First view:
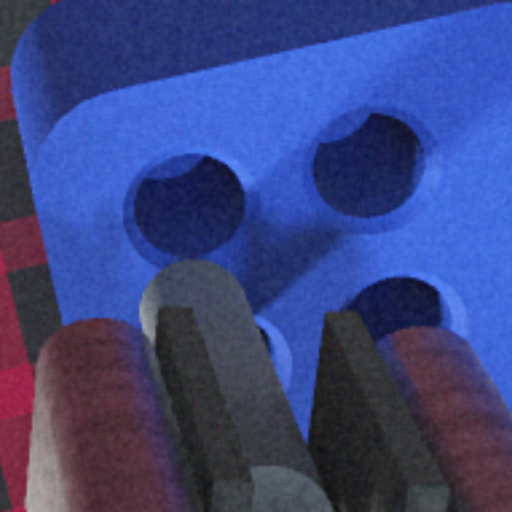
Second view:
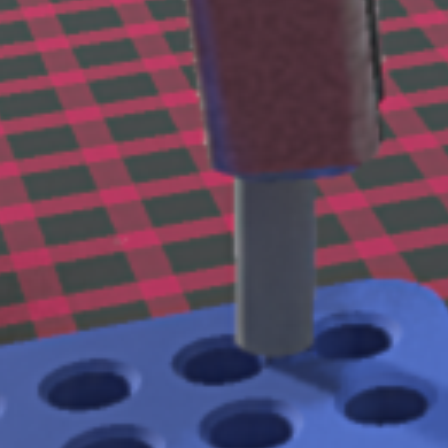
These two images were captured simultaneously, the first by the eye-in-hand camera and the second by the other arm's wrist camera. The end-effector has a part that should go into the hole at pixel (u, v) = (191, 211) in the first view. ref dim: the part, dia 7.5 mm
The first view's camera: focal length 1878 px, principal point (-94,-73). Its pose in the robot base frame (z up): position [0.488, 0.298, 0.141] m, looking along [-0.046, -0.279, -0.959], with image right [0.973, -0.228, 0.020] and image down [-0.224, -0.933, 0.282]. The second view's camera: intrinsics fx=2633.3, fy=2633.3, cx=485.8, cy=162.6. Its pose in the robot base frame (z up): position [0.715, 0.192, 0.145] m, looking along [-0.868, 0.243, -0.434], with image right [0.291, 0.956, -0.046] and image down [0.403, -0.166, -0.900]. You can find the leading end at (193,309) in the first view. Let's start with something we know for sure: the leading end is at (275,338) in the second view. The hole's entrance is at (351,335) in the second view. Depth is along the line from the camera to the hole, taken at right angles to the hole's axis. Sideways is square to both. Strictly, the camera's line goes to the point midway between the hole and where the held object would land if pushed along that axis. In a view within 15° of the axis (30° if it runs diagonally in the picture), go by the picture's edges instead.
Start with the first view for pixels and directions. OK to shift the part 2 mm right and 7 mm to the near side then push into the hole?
Not yet. Tilt the part's rear end 5° to the far side, pivoting on its leading end. Then make that move, and slide it straight in.
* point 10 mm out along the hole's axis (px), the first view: (217,277)
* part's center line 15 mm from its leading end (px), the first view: (225,406)
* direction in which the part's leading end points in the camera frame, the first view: [0.01, -0.20, 0.98]
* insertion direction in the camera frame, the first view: [-0.02, -0.28, 0.96]
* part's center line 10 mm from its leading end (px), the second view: (275,244)
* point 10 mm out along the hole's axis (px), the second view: (344,243)
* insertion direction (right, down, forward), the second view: [0.05, 0.90, 0.43]
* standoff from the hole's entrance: 0 mm
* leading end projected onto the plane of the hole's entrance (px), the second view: (275,342)
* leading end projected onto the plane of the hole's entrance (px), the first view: (191,306)
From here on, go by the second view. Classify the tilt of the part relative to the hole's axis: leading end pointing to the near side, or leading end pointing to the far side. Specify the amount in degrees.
2° to the near side
